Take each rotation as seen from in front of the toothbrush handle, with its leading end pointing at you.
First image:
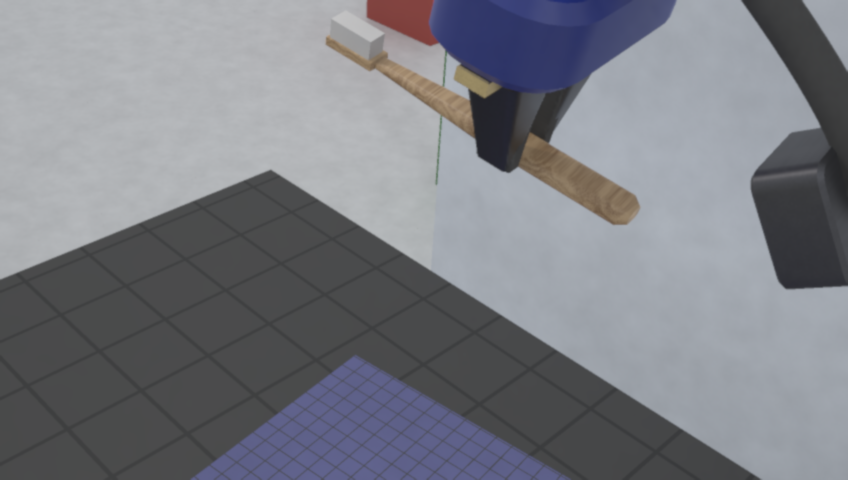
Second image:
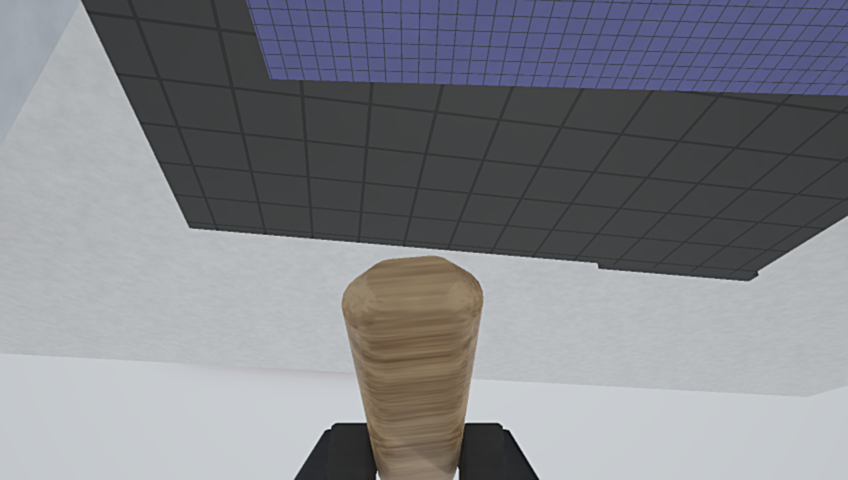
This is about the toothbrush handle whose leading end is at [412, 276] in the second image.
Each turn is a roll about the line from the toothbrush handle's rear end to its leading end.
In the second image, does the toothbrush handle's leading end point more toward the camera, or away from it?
Toward

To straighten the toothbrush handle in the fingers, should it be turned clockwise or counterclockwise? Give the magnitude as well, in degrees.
6 degrees clockwise

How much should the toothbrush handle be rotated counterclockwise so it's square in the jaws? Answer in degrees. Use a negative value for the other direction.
-6
